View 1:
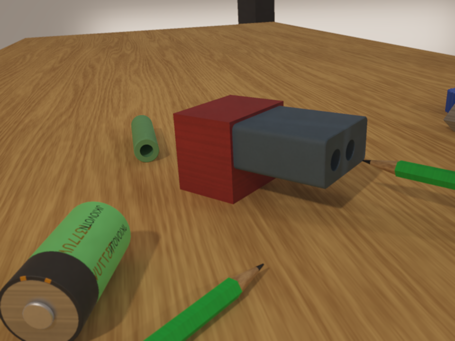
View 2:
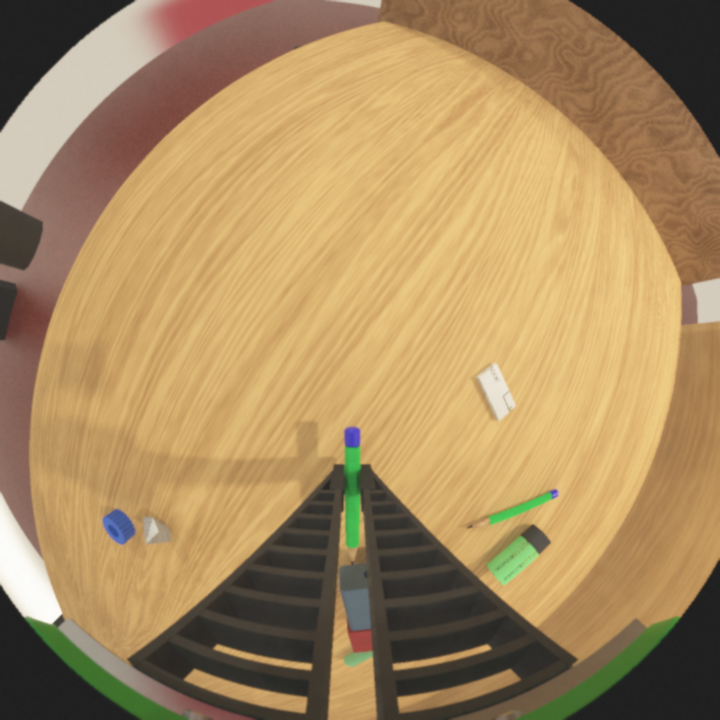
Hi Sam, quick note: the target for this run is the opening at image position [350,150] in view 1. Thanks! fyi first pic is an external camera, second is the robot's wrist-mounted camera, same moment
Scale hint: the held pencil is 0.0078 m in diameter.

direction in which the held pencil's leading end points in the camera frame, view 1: [-0.72, -0.21, 0.66]
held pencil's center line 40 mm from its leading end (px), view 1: (449, 179)
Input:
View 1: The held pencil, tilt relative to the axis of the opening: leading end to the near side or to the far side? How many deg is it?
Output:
far side, 6°
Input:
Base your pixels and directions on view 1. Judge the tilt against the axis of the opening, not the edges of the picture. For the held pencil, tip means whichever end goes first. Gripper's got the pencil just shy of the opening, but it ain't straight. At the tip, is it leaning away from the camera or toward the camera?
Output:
Away
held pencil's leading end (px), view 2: (352, 564)
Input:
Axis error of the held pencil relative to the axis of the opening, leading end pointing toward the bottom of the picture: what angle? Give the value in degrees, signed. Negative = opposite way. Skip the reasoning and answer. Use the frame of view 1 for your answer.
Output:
-2
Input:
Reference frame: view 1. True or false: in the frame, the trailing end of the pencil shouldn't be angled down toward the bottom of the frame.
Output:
True
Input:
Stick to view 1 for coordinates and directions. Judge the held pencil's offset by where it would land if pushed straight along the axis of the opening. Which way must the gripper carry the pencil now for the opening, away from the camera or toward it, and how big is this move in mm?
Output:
Toward the camera, 12.7 mm.
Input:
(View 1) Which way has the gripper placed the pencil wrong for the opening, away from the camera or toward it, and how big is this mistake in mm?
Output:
Away from the camera, 12.7 mm.
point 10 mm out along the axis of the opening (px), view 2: (370, 562)
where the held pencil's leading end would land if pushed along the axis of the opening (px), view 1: (358, 159)
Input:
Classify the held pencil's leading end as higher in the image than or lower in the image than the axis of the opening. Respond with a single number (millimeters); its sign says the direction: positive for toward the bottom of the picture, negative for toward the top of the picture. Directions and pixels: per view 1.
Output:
3.7
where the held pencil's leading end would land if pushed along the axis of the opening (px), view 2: (352, 566)
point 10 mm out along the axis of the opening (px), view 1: (371, 153)
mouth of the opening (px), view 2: (372, 573)
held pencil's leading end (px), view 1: (362, 160)
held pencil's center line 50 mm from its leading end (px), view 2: (352, 498)
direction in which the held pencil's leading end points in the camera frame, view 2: [0.00, 1.00, 0.00]
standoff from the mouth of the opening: 2.0 mm
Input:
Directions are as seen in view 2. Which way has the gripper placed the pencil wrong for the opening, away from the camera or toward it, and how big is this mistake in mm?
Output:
Away from the camera, 8.1 mm.
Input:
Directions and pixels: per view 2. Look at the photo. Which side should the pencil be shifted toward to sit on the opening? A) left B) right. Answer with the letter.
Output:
B
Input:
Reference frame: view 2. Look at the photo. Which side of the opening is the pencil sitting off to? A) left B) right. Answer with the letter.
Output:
A
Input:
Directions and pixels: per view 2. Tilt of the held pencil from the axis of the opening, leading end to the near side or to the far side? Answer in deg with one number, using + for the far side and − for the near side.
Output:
1
